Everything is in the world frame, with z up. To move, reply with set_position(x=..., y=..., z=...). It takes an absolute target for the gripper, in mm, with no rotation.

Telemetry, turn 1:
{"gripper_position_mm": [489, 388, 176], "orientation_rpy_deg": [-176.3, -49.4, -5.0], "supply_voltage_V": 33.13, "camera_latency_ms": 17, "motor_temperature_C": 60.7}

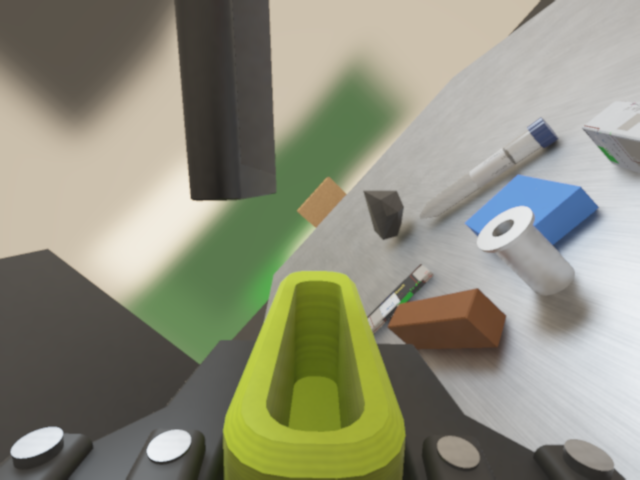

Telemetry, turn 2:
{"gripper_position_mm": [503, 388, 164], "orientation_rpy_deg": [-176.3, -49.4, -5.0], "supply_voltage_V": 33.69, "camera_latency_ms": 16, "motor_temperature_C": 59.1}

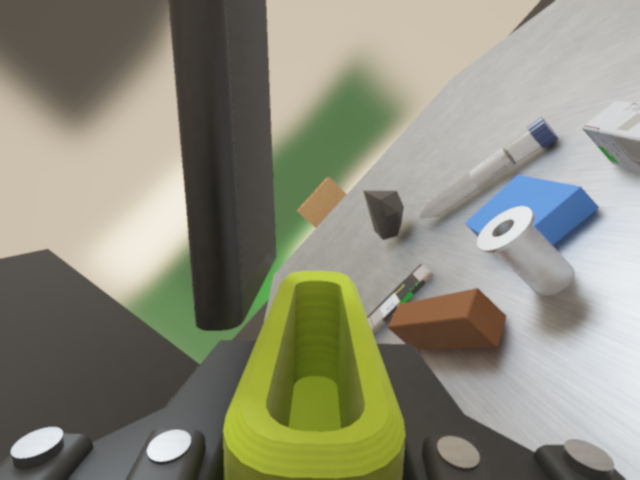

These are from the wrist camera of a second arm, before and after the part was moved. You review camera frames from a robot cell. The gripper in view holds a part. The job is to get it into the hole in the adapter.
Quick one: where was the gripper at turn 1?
[489, 388, 176]
